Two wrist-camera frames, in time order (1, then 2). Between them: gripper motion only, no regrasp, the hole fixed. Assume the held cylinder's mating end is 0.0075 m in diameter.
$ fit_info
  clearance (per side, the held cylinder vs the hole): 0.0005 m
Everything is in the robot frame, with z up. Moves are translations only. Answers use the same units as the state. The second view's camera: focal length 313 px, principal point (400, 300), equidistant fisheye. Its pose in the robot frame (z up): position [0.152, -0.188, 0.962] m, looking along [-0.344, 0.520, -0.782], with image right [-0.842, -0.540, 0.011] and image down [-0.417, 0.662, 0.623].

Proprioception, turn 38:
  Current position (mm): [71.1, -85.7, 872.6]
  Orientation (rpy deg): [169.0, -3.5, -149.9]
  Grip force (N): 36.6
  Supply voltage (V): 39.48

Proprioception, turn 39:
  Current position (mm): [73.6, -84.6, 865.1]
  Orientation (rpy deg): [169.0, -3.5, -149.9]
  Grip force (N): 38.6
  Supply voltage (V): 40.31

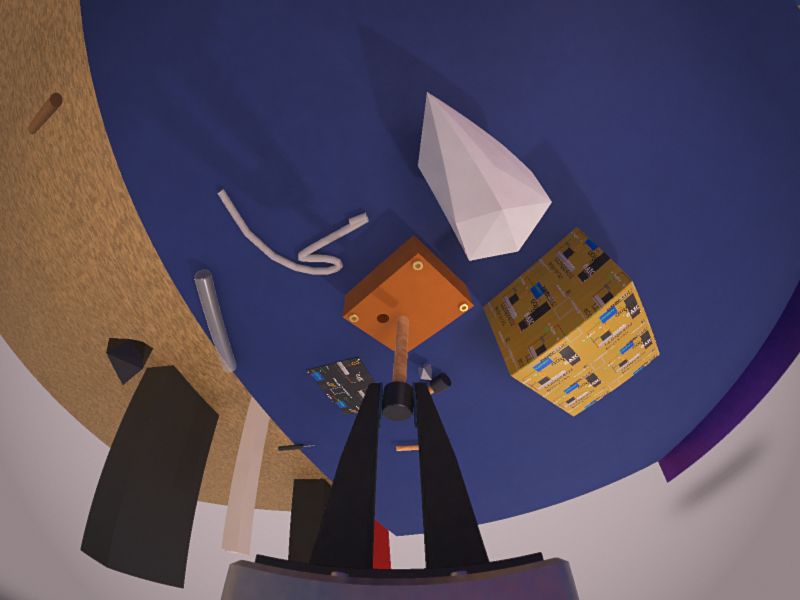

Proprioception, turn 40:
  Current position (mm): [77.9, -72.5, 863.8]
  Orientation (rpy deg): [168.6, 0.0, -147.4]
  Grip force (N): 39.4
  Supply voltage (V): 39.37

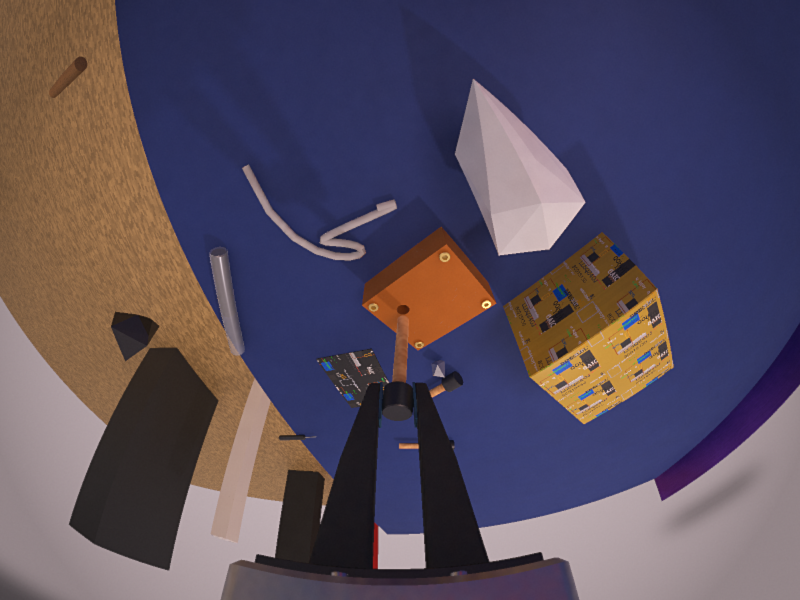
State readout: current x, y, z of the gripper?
[77.9, -72.5, 863.8]
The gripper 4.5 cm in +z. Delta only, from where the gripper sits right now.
[0.0, 0.0, 45.0]
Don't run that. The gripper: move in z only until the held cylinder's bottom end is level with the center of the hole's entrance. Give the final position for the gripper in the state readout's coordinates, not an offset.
[77.9, -72.5, 856.5]
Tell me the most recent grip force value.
39.4 N
